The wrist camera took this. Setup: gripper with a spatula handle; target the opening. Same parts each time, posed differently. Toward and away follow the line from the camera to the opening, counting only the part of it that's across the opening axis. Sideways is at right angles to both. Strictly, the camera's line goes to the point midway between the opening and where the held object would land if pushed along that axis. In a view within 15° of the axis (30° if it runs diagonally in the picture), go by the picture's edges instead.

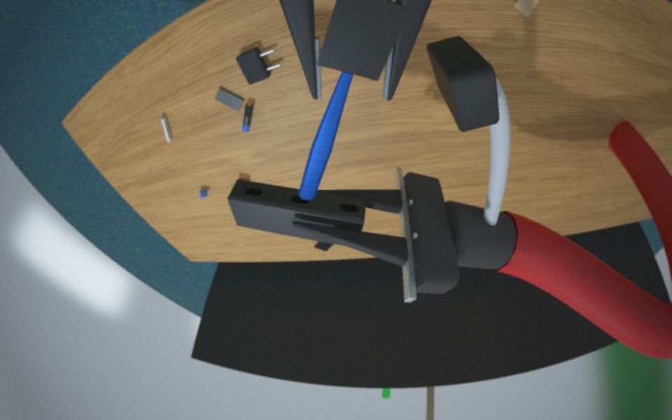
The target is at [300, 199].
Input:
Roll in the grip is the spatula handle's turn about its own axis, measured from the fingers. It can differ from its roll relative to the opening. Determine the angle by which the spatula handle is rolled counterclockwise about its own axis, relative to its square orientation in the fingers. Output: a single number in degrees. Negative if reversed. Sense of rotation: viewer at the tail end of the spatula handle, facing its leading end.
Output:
0
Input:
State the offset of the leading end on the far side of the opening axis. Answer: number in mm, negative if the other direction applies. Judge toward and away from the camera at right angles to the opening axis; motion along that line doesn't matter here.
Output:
-6.7

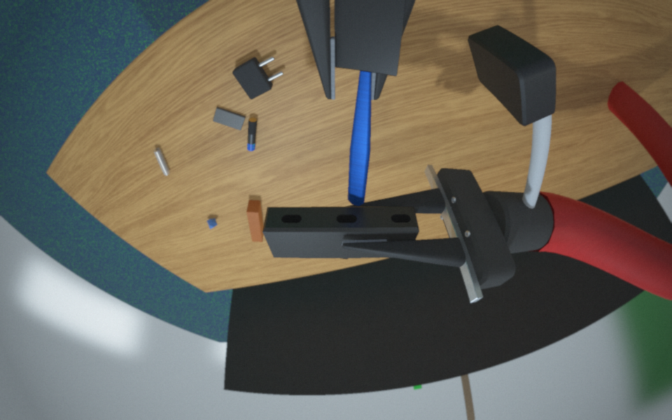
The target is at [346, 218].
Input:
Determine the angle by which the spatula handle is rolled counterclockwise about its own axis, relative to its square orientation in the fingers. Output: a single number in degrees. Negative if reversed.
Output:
-18
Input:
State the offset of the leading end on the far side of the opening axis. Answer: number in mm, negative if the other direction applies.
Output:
14.2

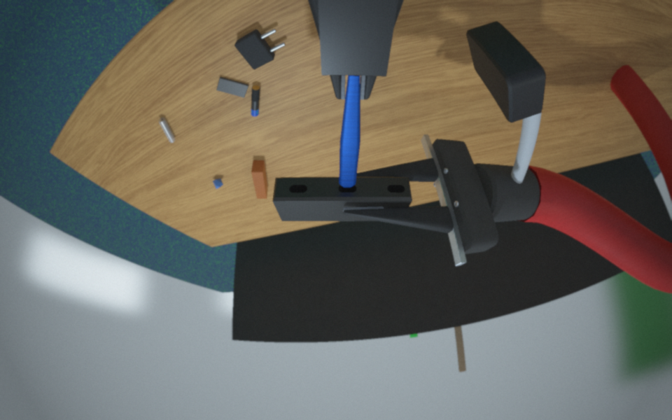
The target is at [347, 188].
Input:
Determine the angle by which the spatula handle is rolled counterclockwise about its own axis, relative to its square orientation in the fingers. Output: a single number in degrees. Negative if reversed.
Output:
0

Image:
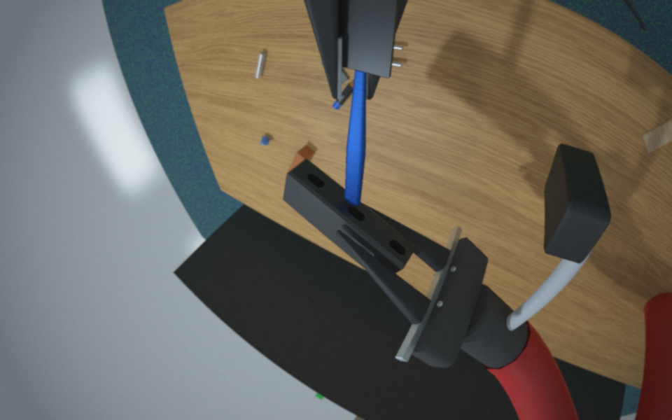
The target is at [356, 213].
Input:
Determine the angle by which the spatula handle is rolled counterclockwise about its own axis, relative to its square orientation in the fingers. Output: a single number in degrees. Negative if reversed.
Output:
-32
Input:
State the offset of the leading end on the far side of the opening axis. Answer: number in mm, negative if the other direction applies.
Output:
4.6

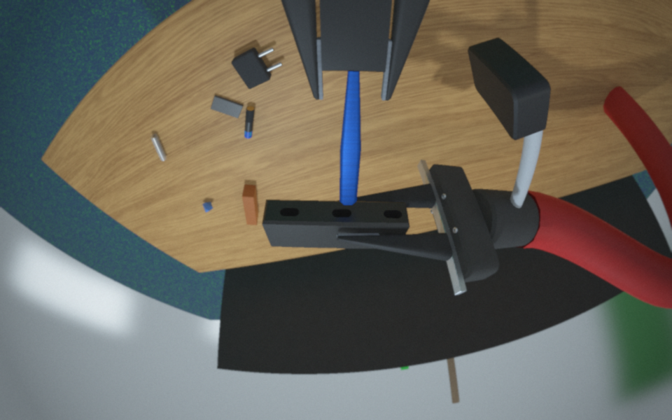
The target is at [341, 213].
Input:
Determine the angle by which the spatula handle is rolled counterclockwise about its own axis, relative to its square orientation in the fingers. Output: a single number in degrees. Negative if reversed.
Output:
0
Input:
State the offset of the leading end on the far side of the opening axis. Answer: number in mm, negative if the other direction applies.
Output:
4.8

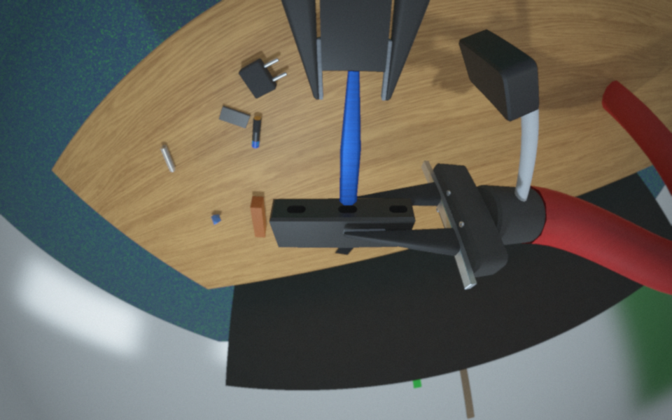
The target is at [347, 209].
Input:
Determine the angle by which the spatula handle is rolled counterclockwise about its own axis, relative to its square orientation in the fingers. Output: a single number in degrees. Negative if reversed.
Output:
0
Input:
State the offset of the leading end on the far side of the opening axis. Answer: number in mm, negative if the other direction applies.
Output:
0.0

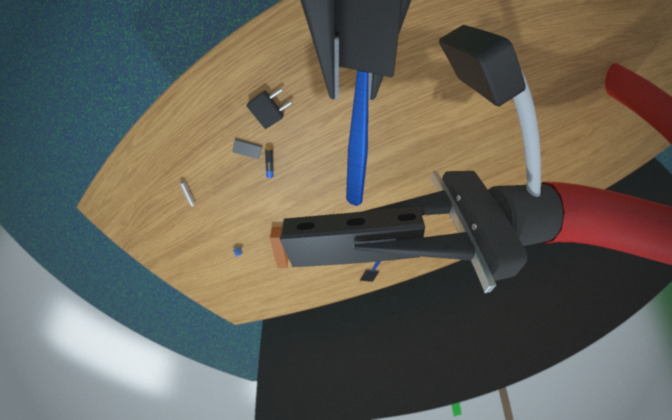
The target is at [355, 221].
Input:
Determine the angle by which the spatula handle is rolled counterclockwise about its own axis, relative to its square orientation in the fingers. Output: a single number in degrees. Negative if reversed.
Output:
-26
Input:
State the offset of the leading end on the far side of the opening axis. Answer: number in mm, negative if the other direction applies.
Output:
5.6

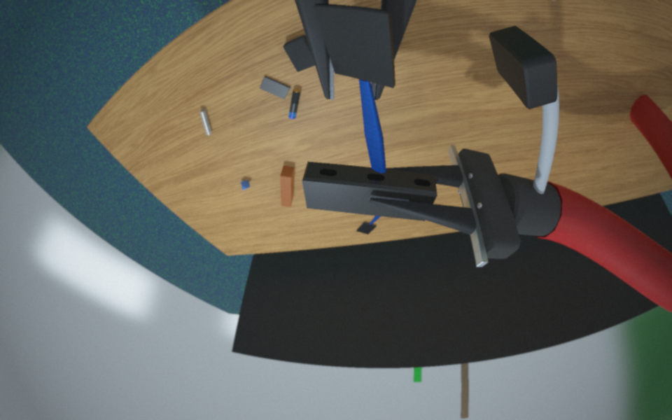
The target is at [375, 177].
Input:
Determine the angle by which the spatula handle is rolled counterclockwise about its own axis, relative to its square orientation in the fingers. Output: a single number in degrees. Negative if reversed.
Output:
-29
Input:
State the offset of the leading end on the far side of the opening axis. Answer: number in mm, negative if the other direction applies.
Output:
1.1
